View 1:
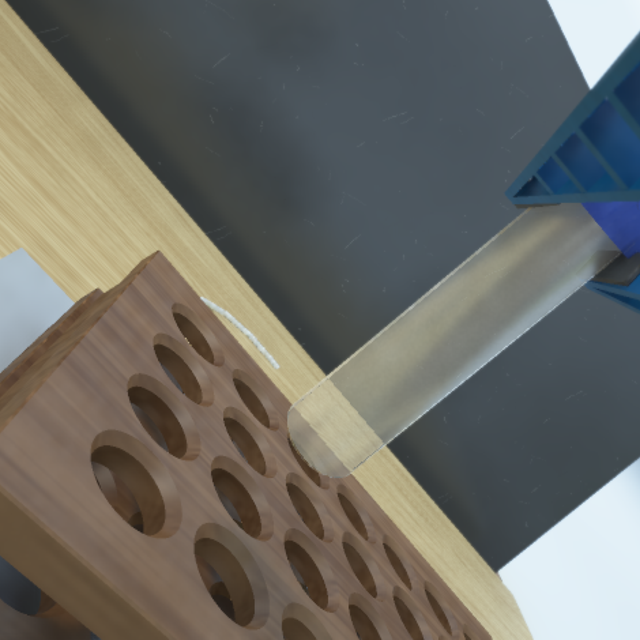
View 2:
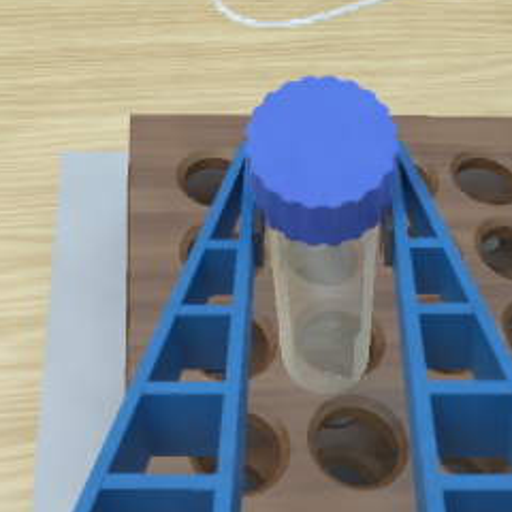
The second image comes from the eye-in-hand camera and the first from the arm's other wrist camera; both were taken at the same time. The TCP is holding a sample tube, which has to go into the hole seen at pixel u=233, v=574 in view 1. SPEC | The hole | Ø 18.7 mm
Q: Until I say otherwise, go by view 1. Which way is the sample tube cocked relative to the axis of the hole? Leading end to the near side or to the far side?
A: Far side
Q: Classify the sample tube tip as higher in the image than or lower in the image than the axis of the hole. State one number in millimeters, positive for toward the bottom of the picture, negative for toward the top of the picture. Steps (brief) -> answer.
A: Leading end at x=318, y=441, hole at x=233, y=574
Gap along the axis ≈ 26.5 mm
Pushed straight in, it lands at x=200, y=525
Its miss has a component of 58.4 px toward the top of the picture
Scale that way ≈ 5.18 px/mm
Offset = 58.4 / 5.18 = 11.3 mm
=> -11.3
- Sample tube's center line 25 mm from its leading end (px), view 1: x=411, y=365
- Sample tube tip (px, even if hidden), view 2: x=325, y=351
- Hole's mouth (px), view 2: x=358, y=440
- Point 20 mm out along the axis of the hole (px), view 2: x=372, y=387
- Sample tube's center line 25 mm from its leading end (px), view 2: x=324, y=302
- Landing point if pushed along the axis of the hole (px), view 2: x=309, y=423
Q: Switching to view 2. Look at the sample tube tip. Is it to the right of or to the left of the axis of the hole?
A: Left
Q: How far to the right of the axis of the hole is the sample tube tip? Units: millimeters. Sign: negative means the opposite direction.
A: -11.3
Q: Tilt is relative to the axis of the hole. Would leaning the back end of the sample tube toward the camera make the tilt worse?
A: Yes
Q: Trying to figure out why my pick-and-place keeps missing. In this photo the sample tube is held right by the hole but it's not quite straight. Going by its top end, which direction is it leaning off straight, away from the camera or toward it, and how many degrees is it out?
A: Toward the camera, 16°
